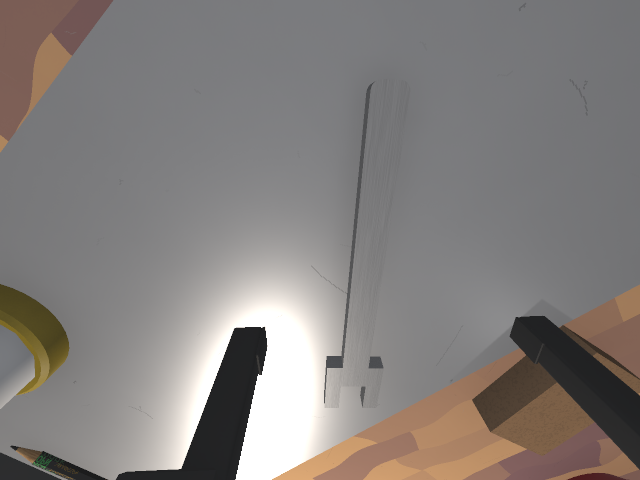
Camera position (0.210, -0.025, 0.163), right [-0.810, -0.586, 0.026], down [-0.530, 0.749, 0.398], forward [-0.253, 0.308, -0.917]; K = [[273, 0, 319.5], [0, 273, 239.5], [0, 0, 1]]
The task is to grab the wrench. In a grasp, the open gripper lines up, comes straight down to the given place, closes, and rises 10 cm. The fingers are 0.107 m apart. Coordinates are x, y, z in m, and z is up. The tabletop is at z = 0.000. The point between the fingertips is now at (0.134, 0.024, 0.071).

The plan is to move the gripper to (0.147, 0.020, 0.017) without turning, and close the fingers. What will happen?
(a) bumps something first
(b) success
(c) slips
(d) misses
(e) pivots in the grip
d

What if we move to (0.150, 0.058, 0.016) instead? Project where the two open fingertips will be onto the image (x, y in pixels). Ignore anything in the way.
(229, 297) and (396, 291)

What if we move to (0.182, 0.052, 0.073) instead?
(128, 333) and (387, 323)
